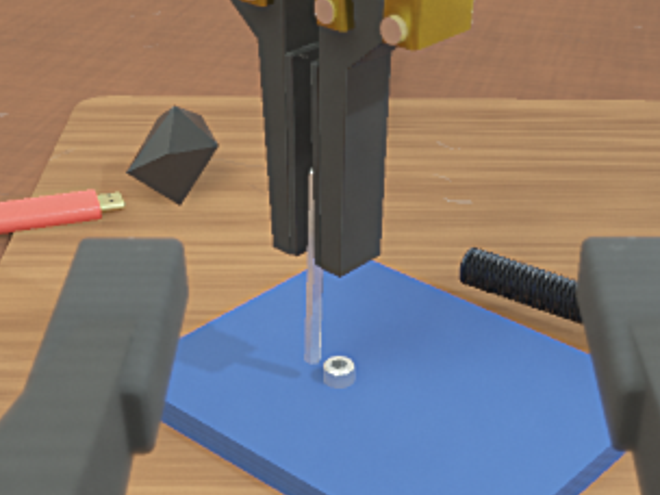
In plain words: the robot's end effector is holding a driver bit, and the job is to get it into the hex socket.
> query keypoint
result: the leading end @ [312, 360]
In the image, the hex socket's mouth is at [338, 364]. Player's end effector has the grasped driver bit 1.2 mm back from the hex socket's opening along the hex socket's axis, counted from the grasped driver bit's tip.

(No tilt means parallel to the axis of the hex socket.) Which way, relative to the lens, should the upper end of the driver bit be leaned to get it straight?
Away from the lens

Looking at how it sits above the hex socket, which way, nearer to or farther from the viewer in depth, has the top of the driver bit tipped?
Toward the viewer

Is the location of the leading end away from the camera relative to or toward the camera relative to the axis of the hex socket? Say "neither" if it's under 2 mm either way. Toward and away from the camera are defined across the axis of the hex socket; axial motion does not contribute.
neither

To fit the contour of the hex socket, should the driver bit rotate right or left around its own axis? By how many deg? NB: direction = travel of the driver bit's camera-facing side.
Unclear from this view: probably between 30° left and 24° right. A closer look or another angle would help.

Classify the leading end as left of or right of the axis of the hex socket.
Left
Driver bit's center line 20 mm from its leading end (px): [314, 286]
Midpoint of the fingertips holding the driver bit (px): [326, 250]
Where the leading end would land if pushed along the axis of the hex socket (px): [312, 364]
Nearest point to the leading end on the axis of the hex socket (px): [338, 359]
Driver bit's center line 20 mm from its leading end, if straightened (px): [310, 280]
